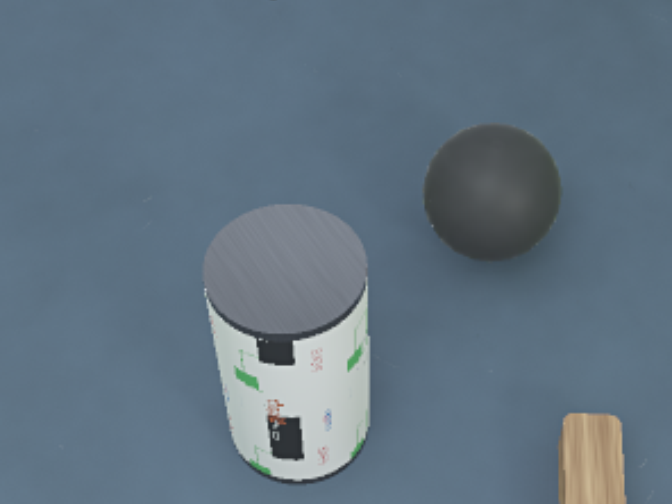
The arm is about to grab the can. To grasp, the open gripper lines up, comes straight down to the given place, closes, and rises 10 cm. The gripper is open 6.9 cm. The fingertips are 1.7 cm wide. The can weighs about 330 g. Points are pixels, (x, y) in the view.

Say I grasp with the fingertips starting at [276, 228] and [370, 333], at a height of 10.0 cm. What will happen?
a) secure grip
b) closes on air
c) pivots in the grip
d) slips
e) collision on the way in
a
